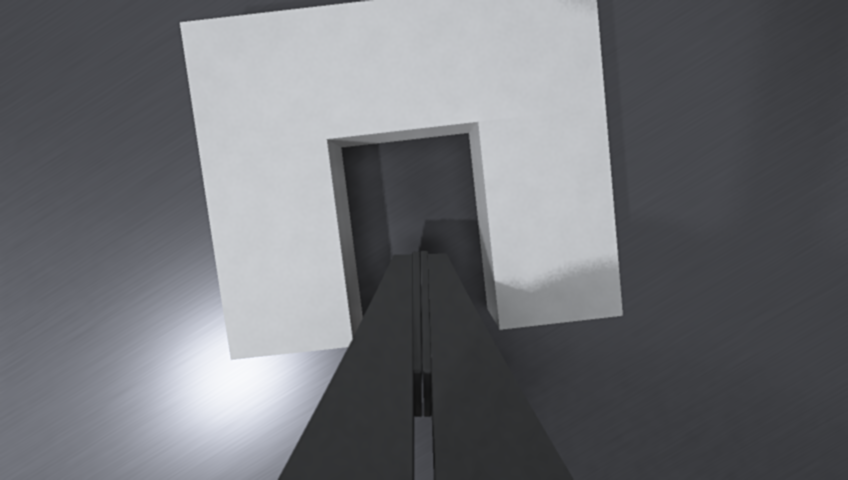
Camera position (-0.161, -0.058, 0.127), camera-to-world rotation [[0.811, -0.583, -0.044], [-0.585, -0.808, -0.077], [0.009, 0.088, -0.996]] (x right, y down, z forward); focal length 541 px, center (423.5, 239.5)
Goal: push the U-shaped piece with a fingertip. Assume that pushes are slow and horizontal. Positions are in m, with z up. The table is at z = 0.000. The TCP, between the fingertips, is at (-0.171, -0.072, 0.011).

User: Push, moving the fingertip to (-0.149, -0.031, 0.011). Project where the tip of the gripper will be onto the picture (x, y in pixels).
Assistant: (393, 55)

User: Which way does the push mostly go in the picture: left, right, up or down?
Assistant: up

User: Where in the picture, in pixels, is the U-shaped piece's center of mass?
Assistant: (406, 156)

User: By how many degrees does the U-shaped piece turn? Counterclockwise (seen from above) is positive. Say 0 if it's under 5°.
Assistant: 0
